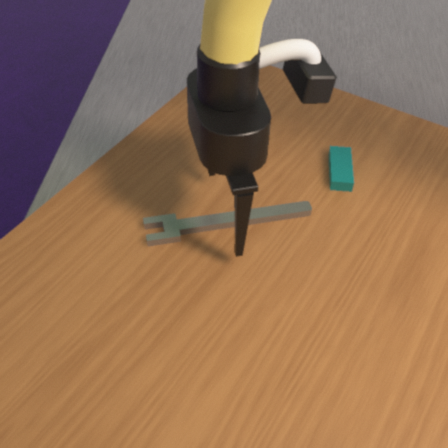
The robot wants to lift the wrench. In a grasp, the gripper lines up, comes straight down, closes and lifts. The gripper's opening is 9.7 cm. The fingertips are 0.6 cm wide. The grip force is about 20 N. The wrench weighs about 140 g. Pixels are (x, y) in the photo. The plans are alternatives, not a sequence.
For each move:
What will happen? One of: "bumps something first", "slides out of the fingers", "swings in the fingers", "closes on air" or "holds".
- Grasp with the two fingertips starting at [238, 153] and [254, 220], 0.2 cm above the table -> bumps something first
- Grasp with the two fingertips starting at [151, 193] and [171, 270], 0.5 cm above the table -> holds
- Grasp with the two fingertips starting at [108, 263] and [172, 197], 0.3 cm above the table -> slides out of the fingers
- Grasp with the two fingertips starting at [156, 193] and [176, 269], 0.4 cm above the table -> holds
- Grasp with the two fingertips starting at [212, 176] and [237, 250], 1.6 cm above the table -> closes on air
